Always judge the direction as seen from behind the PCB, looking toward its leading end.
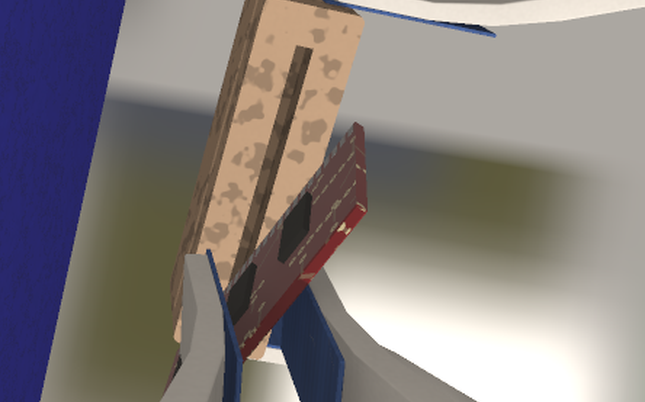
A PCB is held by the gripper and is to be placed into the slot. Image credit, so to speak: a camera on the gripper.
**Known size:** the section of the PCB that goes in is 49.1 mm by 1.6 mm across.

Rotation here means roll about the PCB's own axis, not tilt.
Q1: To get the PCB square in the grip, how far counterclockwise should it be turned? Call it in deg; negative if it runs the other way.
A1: 30.8
